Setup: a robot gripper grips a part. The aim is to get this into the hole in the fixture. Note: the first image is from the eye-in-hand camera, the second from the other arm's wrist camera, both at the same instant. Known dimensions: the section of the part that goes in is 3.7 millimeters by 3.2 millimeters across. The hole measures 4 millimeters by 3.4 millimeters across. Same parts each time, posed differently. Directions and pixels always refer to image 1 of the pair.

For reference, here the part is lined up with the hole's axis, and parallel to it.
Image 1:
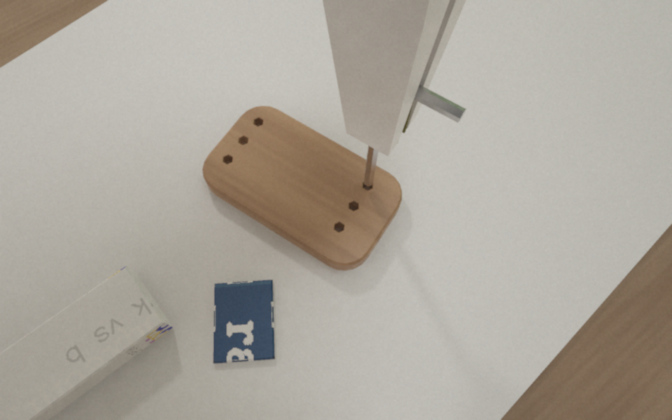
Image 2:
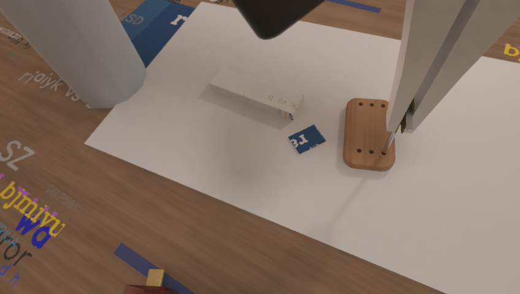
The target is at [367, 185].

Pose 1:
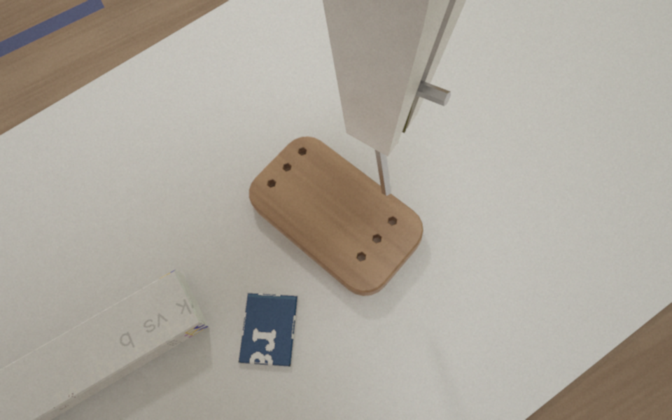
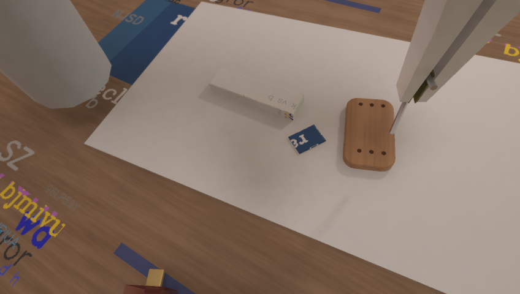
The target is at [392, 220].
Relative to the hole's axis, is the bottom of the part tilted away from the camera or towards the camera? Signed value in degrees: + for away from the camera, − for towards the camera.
-7
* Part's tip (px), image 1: [386, 191]
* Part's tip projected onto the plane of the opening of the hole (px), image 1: [385, 215]
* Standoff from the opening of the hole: 24.7 mm
